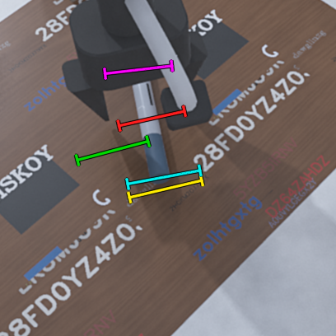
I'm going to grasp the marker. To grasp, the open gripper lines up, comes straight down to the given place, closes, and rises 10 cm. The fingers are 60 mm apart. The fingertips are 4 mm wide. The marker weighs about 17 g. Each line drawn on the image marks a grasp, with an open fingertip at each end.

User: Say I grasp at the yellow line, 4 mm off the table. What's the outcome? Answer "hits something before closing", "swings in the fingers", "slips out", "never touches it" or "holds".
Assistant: never touches it
